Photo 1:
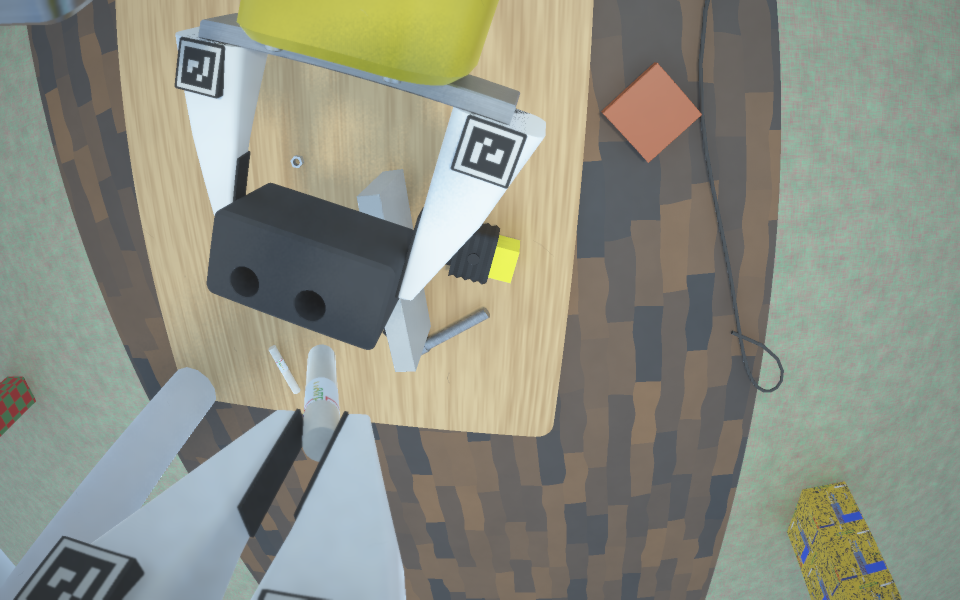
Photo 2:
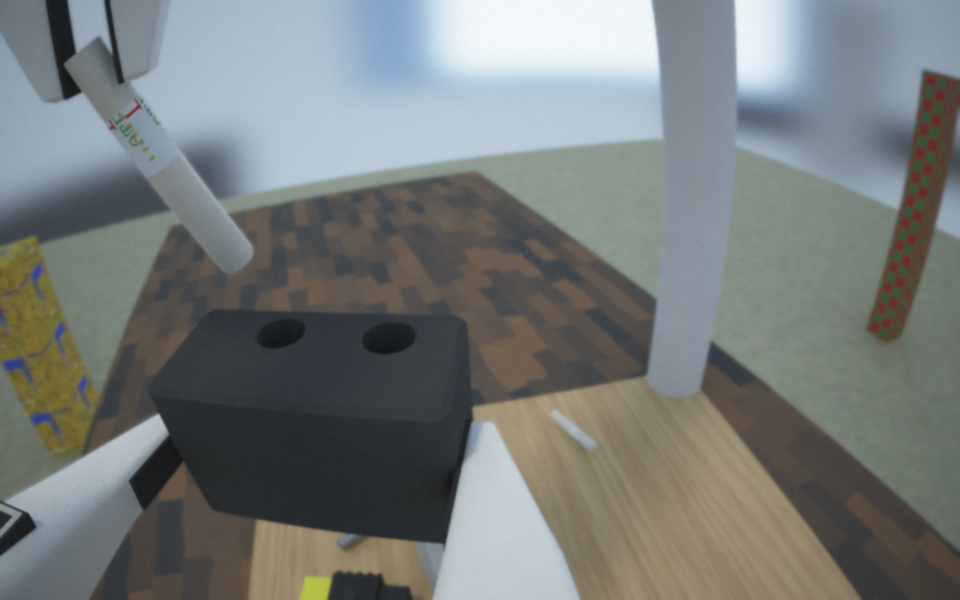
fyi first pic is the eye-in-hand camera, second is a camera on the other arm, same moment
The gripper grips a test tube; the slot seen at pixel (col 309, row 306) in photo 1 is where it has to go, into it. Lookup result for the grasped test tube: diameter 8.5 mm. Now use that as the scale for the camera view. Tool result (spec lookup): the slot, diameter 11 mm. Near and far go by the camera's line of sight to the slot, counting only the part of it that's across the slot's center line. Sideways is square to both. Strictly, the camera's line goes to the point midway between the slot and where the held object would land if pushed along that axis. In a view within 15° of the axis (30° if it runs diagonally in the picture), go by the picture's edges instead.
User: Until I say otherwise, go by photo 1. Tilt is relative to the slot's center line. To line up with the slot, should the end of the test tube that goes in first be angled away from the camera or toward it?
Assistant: toward
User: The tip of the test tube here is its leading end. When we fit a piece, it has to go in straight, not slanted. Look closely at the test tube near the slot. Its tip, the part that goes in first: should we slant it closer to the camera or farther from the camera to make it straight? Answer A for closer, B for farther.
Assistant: A
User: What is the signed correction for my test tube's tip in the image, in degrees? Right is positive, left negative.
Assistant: 9°
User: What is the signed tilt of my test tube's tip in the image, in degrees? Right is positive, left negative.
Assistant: -9°
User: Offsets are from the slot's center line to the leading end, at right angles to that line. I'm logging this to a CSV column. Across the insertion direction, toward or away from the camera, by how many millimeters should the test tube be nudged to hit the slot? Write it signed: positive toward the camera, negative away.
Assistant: 3.5
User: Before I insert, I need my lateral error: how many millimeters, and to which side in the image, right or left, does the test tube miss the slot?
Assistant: 12.5 mm, right
